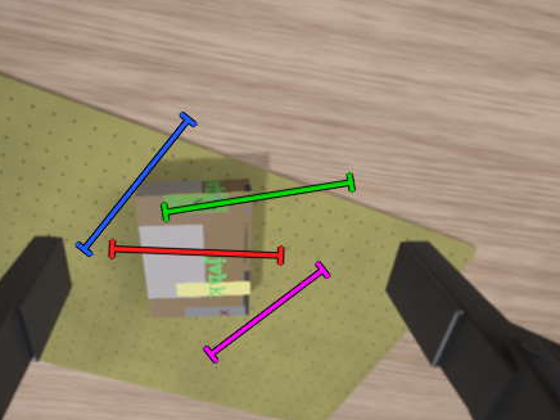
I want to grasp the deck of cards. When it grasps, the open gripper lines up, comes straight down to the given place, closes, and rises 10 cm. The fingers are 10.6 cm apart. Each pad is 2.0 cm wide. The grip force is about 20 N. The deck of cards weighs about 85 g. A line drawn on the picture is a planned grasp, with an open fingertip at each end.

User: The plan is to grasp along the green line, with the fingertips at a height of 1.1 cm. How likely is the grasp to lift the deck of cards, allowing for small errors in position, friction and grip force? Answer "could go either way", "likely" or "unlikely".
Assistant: unlikely
